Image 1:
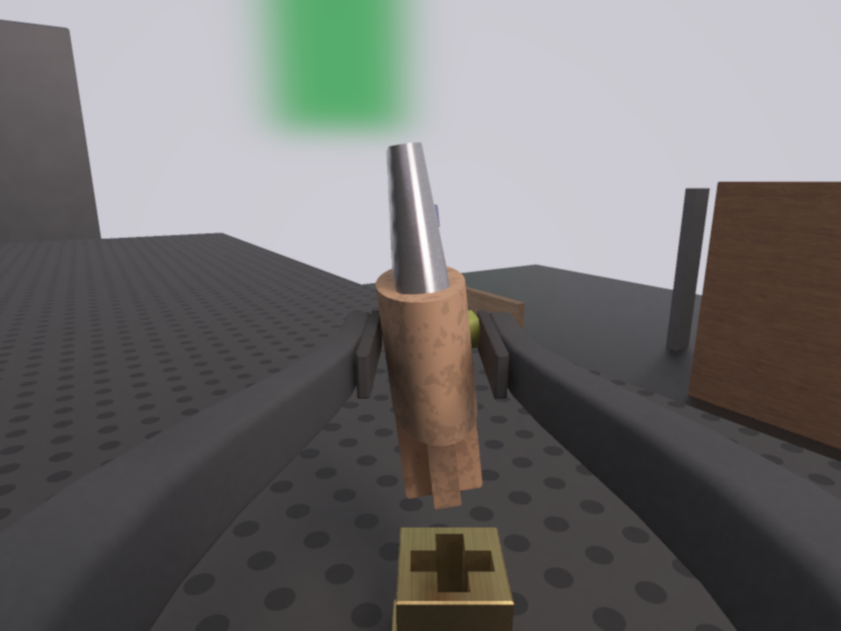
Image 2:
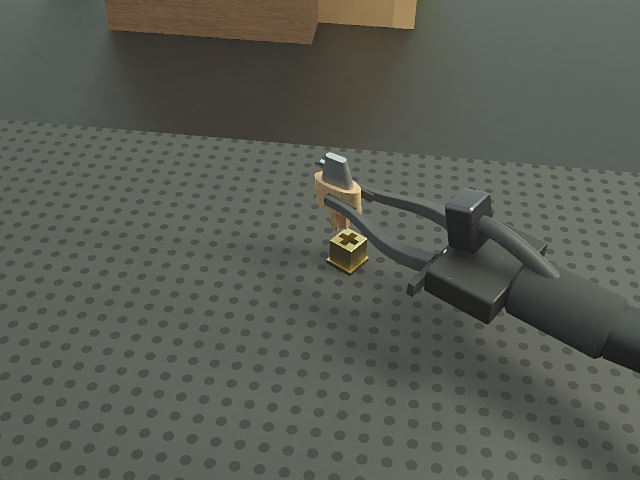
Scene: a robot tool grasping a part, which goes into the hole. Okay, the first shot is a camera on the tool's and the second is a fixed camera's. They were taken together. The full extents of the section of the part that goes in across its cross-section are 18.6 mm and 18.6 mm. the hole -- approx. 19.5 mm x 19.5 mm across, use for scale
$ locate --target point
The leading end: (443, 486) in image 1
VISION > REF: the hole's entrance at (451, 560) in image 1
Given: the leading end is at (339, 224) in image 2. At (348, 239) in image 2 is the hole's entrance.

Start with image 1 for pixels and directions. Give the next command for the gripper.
Swing the part's rear end 7 degrees right, pivoting on its leading end. Turn it 5 degrees clockwise, as seen from its rear end. Move the part 2 mm right and 10 mm toward the camera. Then slide it straight in.

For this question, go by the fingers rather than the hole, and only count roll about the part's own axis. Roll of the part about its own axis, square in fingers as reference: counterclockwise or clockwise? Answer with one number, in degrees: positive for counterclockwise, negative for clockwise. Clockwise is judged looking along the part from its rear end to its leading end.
5
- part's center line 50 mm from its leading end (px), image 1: (419, 288)
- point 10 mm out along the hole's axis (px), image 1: (452, 523)
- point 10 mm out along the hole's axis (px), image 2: (349, 230)
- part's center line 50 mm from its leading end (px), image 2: (337, 184)
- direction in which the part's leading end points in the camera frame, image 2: [0.06, 0.69, 0.72]
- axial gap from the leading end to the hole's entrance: 13 mm
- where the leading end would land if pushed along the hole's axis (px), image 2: (339, 235)
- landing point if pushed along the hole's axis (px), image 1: (442, 532)
